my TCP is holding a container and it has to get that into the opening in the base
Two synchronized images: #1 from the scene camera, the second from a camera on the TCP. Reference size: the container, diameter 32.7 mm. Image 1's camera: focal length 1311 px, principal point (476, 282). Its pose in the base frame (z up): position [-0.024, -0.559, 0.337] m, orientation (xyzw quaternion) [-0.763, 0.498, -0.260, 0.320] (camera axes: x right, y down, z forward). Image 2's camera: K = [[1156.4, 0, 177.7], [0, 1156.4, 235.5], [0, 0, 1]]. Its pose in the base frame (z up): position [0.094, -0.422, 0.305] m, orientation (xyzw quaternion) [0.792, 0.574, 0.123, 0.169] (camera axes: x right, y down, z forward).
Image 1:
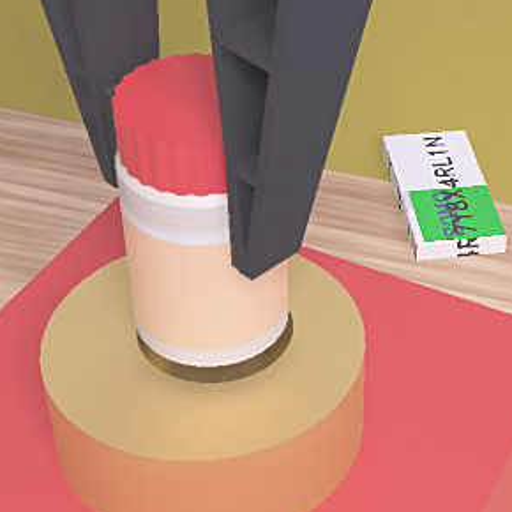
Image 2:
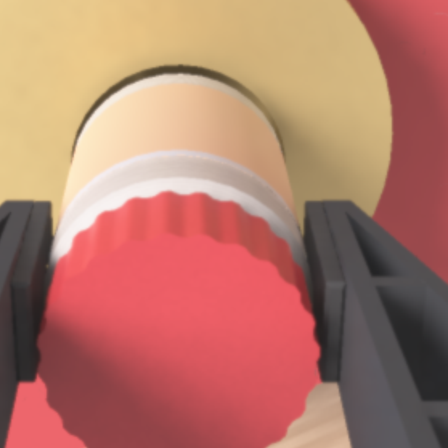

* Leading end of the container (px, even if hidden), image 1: (213, 319)
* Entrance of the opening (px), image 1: (215, 327)
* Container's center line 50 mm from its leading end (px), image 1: (199, 132)
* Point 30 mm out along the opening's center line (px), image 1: (207, 222)
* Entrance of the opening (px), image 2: (178, 169)
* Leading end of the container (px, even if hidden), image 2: (178, 172)
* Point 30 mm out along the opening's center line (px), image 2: (178, 248)
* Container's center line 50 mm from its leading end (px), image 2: (178, 326)
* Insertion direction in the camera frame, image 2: [0.00, -0.41, 0.91]
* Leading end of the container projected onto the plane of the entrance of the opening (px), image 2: (178, 165)
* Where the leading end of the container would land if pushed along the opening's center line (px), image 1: (214, 328)

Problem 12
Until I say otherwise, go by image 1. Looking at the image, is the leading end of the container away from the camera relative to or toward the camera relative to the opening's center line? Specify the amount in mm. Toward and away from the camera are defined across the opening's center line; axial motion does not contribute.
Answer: 0 mm

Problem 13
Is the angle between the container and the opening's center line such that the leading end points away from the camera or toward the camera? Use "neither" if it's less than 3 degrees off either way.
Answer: neither

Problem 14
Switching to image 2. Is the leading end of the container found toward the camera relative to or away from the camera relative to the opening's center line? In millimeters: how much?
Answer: Toward, 1 mm
